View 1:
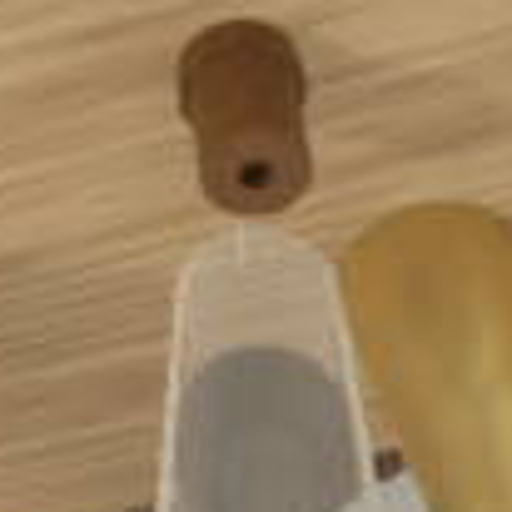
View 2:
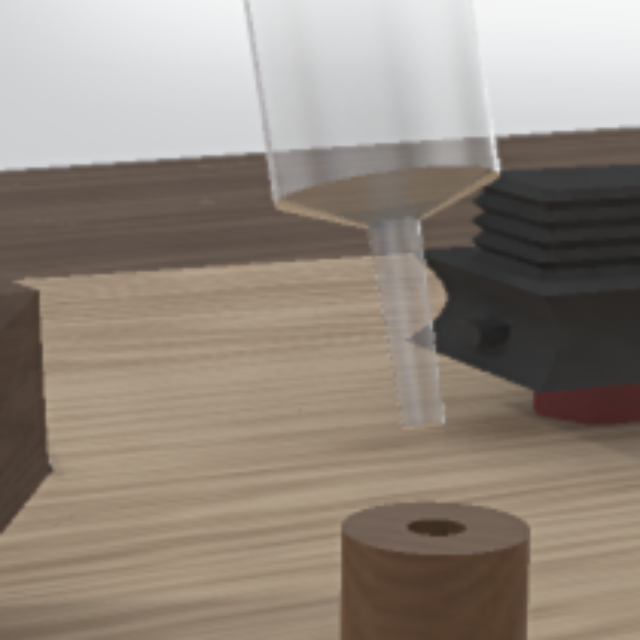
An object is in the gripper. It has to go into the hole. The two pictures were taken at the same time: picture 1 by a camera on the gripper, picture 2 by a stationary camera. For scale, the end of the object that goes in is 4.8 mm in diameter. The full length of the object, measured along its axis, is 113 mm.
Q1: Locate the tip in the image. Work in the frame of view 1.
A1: (253, 227)
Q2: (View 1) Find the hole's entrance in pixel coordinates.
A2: (256, 174)
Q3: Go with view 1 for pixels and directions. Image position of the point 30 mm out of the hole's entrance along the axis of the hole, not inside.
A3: (284, 333)
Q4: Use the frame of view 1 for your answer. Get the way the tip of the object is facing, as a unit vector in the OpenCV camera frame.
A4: [0.05, -0.26, 0.96]
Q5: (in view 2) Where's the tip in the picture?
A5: (424, 426)
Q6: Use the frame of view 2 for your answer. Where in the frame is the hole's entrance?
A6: (436, 527)
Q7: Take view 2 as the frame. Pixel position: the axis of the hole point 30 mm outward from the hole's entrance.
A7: (444, 196)
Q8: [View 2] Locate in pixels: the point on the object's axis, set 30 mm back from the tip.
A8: (372, 90)
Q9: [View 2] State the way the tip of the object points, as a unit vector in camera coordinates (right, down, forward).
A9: [0.15, 0.99, 0.05]
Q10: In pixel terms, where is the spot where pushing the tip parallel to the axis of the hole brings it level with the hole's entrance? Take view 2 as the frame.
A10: (421, 531)
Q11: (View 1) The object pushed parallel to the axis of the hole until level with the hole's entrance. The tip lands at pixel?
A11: (245, 181)
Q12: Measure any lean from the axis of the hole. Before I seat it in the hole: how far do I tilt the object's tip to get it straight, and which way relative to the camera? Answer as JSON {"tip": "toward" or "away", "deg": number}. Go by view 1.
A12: {"tip": "toward", "deg": 19.9}
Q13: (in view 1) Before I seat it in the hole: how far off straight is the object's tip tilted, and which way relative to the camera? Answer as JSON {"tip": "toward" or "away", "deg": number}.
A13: {"tip": "away", "deg": 19.9}
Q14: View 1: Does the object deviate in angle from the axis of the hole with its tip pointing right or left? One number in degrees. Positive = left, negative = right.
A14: -2.6
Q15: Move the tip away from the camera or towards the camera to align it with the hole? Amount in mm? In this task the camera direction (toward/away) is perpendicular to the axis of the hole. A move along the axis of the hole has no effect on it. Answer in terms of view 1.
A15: towards, 1 mm
